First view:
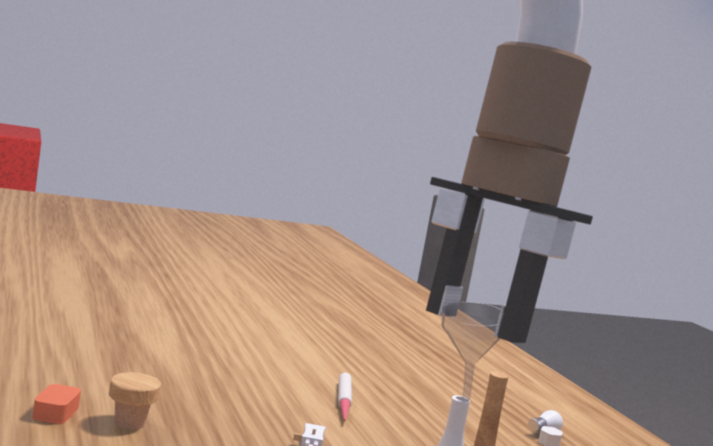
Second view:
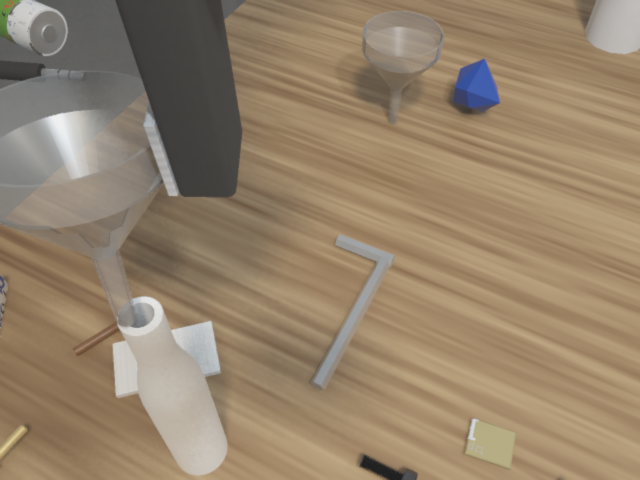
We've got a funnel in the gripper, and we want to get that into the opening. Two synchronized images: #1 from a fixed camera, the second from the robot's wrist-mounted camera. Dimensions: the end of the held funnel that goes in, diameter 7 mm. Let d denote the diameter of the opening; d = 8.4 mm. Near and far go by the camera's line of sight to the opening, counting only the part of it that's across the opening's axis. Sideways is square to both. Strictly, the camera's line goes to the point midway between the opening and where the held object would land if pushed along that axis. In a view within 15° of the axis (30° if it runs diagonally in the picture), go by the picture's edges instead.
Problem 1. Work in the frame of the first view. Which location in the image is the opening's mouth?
x=461, y=398

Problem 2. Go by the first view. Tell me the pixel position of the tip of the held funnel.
x=466, y=398

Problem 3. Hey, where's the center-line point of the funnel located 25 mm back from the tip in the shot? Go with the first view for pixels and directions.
x=469, y=365

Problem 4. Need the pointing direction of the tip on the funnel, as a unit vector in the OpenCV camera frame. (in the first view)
[-0.06, 0.96, 0.26]

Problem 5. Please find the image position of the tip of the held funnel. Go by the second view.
x=127, y=319

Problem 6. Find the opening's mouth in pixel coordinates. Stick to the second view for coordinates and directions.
x=139, y=315

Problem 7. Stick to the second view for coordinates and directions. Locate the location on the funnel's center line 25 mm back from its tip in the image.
x=105, y=255

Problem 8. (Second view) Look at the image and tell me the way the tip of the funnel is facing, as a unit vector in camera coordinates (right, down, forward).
[0.00, 0.73, 0.68]

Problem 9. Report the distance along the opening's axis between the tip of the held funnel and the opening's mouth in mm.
1 mm

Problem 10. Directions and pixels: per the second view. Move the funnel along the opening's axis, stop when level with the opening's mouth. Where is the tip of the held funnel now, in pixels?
x=128, y=320

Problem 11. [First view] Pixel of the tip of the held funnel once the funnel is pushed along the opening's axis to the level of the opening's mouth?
x=466, y=399

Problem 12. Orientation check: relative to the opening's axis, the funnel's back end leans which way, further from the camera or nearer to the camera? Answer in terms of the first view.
nearer

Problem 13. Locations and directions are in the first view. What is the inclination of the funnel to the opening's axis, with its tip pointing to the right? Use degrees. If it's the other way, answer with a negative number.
5

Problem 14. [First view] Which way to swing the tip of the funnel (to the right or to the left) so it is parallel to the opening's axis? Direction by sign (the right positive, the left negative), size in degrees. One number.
-5
